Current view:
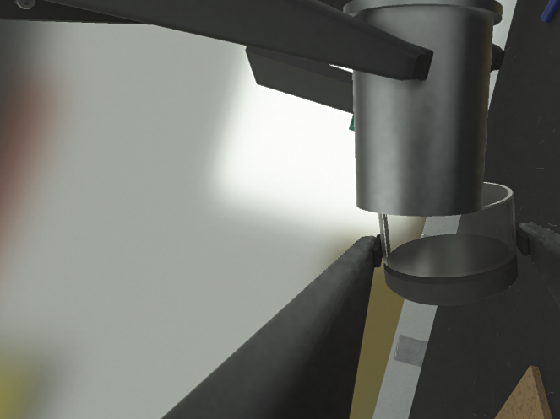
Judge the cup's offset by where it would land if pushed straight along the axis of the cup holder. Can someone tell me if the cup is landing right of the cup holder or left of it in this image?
It's landing left of it.
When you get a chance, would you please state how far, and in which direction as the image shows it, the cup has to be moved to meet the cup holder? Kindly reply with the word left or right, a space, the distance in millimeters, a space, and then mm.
right 6 mm
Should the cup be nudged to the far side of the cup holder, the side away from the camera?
Yes
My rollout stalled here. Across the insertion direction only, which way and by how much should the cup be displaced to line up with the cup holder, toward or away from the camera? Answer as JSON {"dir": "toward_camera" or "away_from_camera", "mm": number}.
{"dir": "away_from_camera", "mm": 35}
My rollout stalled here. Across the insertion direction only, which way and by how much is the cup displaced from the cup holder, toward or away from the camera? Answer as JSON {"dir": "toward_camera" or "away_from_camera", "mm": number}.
{"dir": "toward_camera", "mm": 35}
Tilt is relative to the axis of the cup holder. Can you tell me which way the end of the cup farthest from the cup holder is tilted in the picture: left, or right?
Right
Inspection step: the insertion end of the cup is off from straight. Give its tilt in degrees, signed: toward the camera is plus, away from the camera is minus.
5.2°
